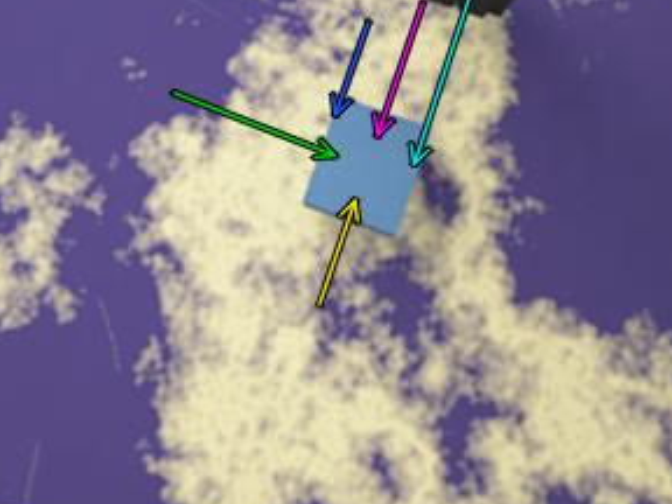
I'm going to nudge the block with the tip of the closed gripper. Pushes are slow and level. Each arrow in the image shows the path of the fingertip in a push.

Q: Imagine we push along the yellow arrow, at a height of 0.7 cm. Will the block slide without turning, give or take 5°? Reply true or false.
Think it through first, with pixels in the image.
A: The push goes from [319, 305] to [354, 200].
In the image, it goes mostly up.
The center of mass is at [366, 167].
The push's line passes through the center of mass.
Pushing up, through the center of mass, slides it with almost no turn.
Answer: true
